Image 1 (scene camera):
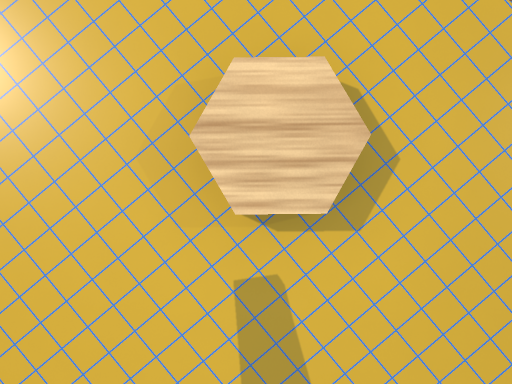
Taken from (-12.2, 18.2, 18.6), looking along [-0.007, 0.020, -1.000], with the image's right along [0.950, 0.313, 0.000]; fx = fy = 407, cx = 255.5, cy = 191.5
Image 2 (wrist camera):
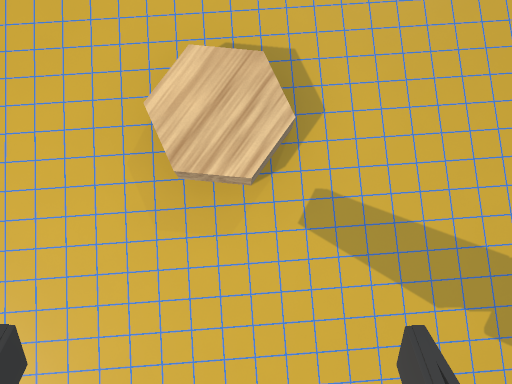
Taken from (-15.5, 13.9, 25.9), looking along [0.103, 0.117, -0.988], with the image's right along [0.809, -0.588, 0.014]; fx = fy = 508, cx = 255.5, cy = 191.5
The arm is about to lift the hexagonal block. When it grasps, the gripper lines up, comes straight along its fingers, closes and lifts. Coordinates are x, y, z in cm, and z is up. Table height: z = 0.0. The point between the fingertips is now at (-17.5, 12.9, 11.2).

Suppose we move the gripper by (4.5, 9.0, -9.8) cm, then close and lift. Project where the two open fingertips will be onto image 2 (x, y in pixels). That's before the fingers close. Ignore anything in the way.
(88, 109) and (299, 111)

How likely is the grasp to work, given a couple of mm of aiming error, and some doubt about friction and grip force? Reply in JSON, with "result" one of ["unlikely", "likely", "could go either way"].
{"result": "likely"}
